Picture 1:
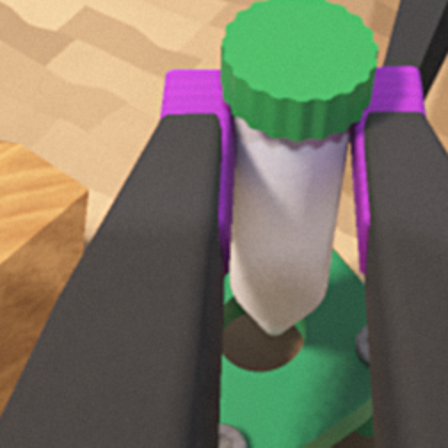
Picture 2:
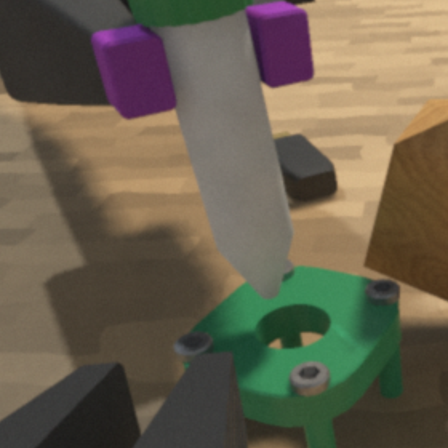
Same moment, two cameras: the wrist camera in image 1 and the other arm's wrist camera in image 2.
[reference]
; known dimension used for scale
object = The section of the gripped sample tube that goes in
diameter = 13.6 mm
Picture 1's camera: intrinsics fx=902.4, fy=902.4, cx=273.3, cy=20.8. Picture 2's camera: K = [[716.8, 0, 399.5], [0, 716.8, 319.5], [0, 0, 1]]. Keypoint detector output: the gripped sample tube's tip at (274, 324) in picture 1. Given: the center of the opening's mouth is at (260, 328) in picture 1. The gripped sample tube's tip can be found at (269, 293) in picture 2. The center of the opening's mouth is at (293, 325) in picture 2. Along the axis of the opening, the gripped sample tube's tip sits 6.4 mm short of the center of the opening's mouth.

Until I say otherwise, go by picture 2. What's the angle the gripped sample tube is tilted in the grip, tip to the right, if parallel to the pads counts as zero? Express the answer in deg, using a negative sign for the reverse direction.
4.0

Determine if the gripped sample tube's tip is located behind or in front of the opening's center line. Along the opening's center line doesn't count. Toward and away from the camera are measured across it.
Behind
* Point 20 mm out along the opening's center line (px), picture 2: (275, 231)

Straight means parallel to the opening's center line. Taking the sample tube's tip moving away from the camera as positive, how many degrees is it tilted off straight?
1.8°
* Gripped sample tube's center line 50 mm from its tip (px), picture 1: (296, 84)
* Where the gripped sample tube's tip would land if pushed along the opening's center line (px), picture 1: (274, 346)
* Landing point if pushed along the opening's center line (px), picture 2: (275, 322)
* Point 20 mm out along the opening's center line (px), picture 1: (257, 254)
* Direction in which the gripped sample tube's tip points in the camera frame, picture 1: [-0.05, 0.76, 0.65]
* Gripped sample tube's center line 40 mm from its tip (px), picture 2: (213, 79)

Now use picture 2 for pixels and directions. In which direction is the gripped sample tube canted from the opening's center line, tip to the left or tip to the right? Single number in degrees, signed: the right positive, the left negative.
2.7

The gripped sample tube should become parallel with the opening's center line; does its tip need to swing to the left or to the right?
Left

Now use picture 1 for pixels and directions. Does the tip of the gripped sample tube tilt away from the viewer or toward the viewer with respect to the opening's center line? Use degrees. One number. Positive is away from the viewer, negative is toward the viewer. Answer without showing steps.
-0.8
